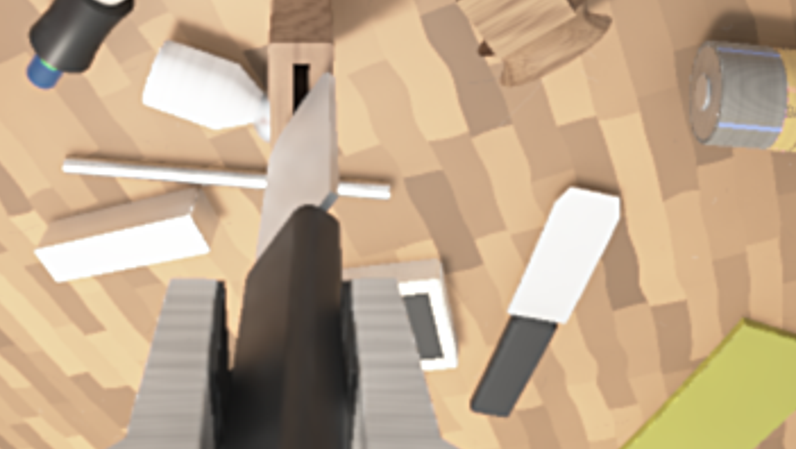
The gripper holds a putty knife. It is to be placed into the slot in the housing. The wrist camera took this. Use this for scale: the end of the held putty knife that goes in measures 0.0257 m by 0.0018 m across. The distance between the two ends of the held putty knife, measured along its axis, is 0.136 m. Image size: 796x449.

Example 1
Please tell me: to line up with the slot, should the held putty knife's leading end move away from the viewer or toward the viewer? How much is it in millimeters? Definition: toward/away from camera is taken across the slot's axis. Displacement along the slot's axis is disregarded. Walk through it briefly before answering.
Tip at [302, 105], slot at [301, 112]
Gap along the axis ≈ 1.8 mm
Pushed straight in, it lands at [302, 101]
Its miss has a component of 10.9 px toward the viewer
Scale that way ≈ 3.36 px/mm
Offset = 10.9 / 3.36 = 3.2 mm
=> 3.2 mm away

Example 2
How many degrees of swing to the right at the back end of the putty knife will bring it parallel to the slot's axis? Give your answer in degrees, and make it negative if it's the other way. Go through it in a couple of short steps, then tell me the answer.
Tip at [302, 105]
50 mm back along its center line: [296, 200]
If it were straight, that would be at [302, 246]
The difference has a component of 6.2 px to the left
At about 5.18 px/mm, that's 6.2 / 5.18 = 1.2 mm
Its back end leans asin(1.2 / 50) = 1° that way, so its tip points to the right
=> 1

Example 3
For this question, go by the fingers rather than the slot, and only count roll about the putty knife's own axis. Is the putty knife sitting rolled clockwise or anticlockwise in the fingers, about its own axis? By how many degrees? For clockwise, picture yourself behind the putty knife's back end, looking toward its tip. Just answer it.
32° clockwise

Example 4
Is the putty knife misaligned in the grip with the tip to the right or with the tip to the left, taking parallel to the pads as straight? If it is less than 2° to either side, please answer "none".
right

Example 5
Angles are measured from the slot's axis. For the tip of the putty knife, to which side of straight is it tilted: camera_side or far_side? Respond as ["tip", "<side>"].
["tip", "far_side"]

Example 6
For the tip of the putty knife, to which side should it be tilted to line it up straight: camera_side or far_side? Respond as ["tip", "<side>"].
["tip", "camera_side"]

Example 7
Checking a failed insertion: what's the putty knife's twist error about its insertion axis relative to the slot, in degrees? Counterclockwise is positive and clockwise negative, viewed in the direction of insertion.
-33°

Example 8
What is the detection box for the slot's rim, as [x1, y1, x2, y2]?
[292, 63, 310, 157]

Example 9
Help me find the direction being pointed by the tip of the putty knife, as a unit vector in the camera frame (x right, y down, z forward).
[0.05, -0.48, 0.88]

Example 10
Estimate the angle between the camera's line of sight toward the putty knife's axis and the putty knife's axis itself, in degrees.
21

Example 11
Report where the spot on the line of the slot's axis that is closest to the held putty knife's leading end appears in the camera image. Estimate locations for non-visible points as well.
[300, 116]
